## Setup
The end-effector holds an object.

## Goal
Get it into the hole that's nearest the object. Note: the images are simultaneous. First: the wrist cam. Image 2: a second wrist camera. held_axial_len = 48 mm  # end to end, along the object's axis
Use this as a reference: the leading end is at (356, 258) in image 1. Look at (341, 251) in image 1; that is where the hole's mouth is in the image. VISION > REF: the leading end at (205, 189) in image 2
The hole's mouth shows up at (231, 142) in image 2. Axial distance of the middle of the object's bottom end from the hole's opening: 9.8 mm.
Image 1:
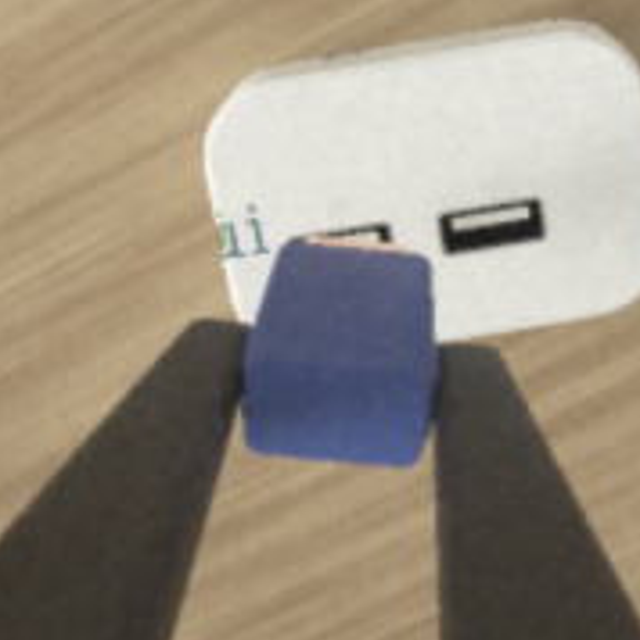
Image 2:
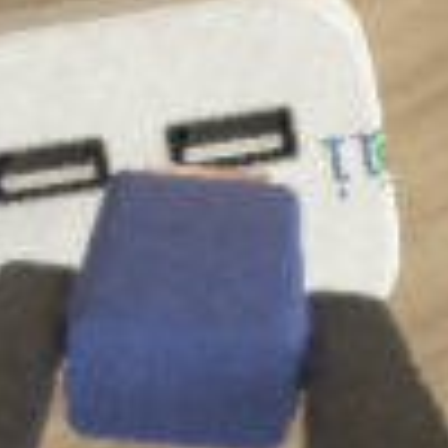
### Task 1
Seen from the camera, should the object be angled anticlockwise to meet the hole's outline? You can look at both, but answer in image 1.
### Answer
Yes
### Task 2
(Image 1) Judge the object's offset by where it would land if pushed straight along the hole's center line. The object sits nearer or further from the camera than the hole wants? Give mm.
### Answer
Nearer, 2.4 mm.
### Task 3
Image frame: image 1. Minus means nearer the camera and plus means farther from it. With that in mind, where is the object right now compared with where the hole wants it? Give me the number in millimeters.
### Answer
-2.4 mm
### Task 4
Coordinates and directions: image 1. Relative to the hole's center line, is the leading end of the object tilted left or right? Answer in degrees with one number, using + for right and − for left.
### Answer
0
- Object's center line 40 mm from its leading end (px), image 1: (339, 380)
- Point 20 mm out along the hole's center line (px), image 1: (333, 300)
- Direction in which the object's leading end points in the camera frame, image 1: [-0.02, -0.16, 0.99]
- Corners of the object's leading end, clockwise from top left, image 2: (144, 160), (271, 173), (266, 218), (141, 206)
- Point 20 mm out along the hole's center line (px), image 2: (225, 200)
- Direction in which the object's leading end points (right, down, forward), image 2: [-0.02, -0.16, 0.99]
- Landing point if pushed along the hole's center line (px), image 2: (209, 161)
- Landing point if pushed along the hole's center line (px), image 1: (359, 235)
